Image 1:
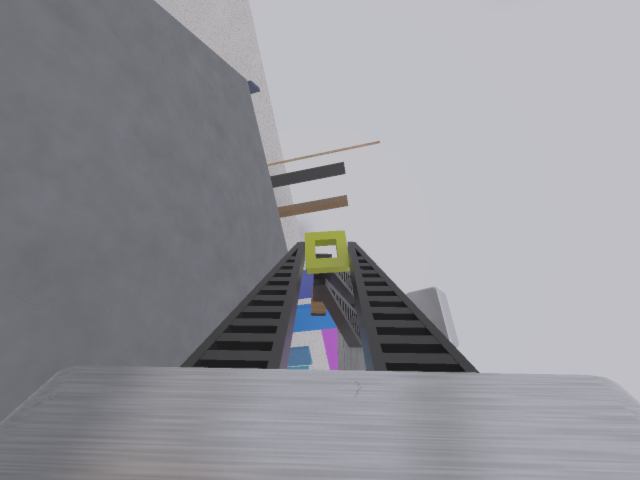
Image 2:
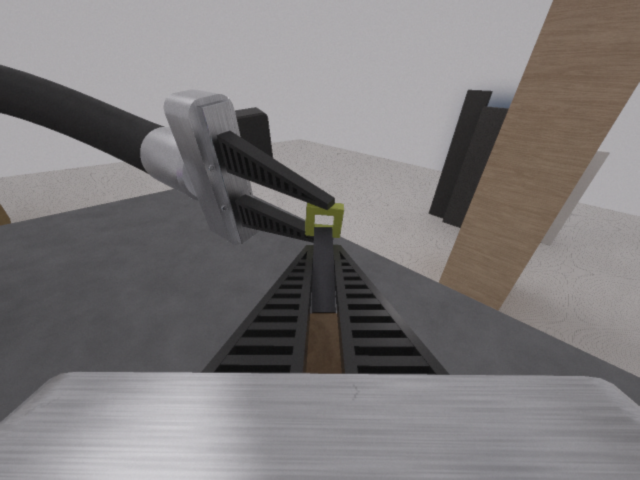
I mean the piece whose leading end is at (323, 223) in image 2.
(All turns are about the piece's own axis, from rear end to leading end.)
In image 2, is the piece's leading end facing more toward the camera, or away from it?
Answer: Toward
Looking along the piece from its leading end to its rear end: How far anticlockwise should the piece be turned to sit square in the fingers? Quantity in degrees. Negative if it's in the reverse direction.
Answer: 4.2
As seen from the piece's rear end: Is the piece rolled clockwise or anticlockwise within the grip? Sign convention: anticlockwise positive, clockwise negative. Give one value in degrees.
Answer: 4.2
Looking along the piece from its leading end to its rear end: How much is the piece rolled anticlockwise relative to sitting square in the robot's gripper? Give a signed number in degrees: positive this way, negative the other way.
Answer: -4.2
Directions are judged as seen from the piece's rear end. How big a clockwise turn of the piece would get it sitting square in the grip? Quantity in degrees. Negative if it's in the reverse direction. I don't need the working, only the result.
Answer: 4.2
